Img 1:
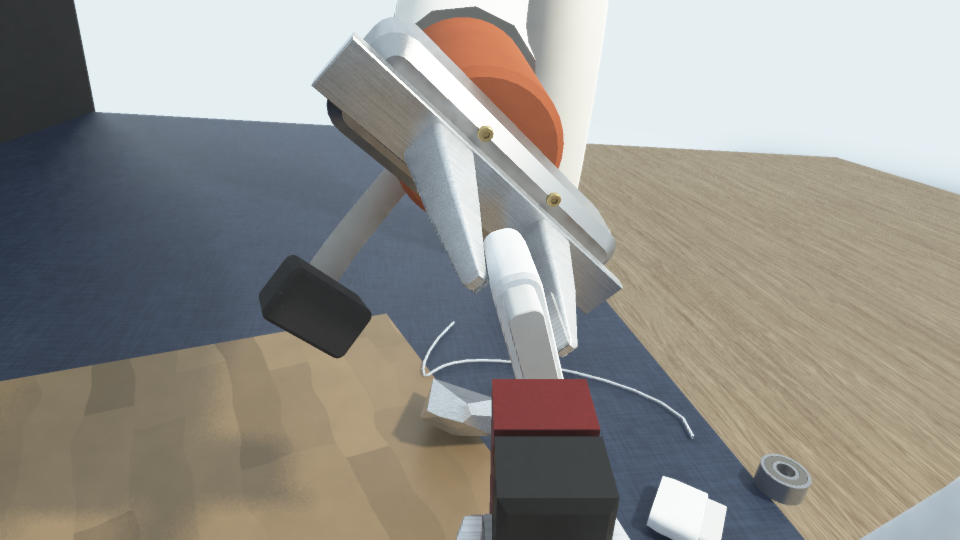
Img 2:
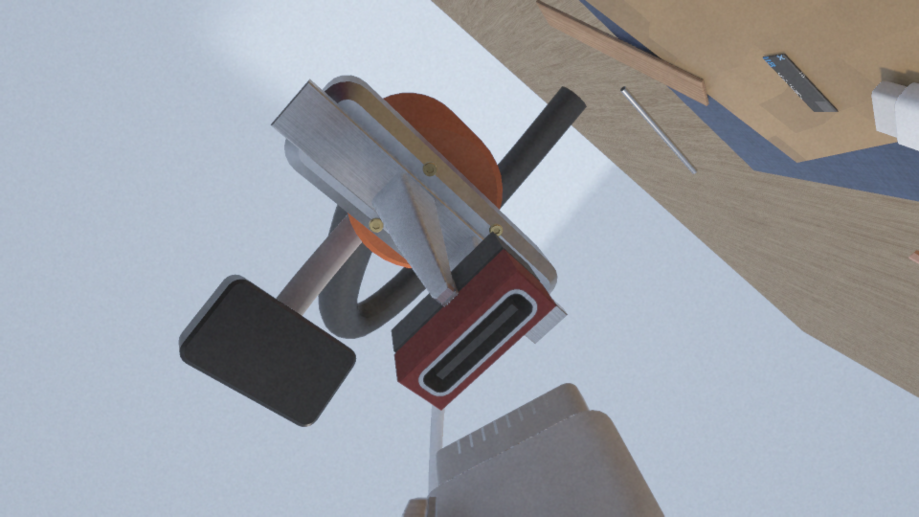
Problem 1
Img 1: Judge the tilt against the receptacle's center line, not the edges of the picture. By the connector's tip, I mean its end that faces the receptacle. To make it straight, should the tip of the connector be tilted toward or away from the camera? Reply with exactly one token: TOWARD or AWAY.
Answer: TOWARD

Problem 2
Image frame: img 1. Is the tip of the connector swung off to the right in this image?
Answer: Yes.

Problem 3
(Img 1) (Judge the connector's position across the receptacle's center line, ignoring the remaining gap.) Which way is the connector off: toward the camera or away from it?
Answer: Toward the camera, 1 mm.

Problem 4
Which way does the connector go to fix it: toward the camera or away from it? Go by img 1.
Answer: Away from the camera, 1 mm.

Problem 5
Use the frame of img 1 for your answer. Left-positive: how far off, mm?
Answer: -4 mm

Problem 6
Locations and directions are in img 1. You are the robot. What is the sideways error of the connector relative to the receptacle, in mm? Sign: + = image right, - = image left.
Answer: +4 mm

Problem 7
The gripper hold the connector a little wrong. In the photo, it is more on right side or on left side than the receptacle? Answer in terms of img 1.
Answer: Right side
